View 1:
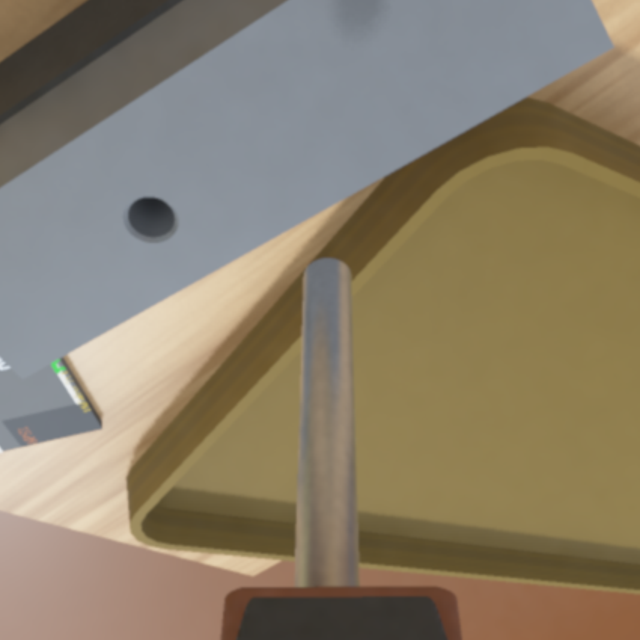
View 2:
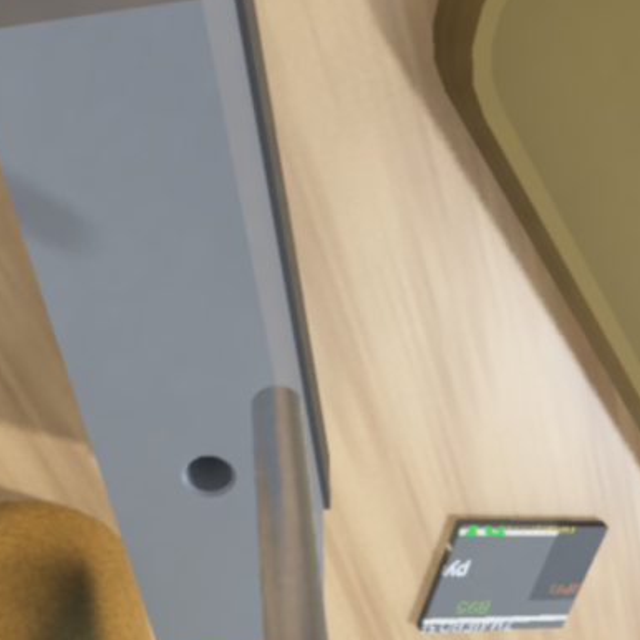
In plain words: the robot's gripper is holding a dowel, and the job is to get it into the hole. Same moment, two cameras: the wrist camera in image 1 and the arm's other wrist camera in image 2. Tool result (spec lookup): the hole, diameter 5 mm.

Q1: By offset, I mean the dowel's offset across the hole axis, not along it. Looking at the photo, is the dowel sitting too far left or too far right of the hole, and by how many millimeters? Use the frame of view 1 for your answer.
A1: Too far right, 18.5 mm
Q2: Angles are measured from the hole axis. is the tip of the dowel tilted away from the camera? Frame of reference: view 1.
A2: no
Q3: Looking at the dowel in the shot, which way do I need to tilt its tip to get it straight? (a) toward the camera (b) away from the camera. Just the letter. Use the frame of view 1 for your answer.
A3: b
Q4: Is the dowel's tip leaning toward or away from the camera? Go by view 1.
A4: It's leaning toward the camera.
